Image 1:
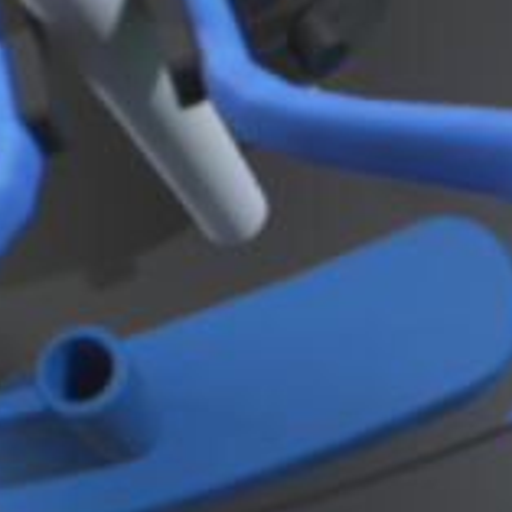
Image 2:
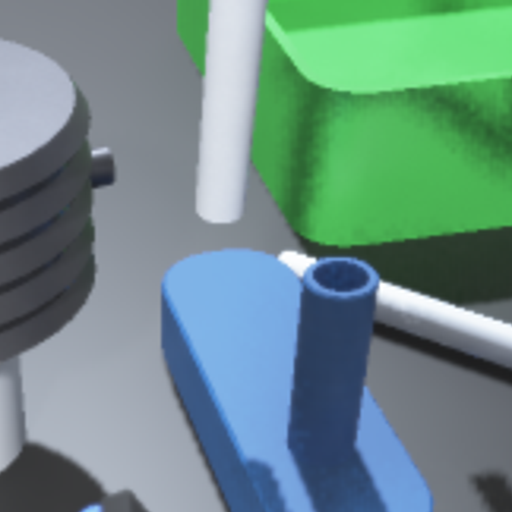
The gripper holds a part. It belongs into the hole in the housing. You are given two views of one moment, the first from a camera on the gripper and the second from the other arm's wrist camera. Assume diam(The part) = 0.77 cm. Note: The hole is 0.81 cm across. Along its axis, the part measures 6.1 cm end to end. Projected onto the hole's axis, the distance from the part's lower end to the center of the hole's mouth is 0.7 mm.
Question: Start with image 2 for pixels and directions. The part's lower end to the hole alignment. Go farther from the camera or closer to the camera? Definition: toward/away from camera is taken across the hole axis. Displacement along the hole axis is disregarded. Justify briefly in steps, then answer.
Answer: Image 2: tip at [220, 207], hole at [341, 276]
Image 1: tip at [233, 212], hole at [78, 369]
Let g be the gap along the axis, d the offset away from image 2's camera, and s the offset to the right in image 2
s ≈ -18.7 mm
In image 2 it looks 8.9 mm out along the axis: 0.83 g + 0.55 d + 0.03 s = 8.9
In image 1 it looks 1.2 mm out along the axis: 0.34 g - 0.68 d - 0.65 s = 1.2
Solving: g = 0.5 mm, d = 16.4 mm
=> Closer
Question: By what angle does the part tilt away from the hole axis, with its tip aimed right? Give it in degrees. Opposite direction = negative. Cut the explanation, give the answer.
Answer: -3
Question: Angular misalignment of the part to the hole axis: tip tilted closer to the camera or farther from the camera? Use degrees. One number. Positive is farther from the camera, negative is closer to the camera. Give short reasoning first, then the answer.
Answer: Tip at [220, 207]
30 mm back along its center line: [235, 35]
If it were straight, that would be at [228, 21]
The difference has a component of 12.1 px closer to the camera
At about 2.99 px/mm, that's 12.1 / 2.99 = 4.0 mm
Its top leans asin(4.0 / 30) = 8° that way, so its tip points farther from the camera
=> +8
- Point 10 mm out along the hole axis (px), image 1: [58, 345]
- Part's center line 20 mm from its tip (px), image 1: [187, 143]
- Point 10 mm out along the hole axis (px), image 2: [348, 216]
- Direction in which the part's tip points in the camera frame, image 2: [0.02, 0.66, 0.76]
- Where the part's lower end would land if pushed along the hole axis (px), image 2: [219, 211]
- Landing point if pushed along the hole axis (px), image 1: [233, 215]
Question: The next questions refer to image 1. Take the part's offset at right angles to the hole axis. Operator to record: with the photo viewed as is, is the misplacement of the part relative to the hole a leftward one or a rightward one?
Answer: Rightward
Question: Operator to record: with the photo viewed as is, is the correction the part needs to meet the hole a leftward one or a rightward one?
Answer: Leftward
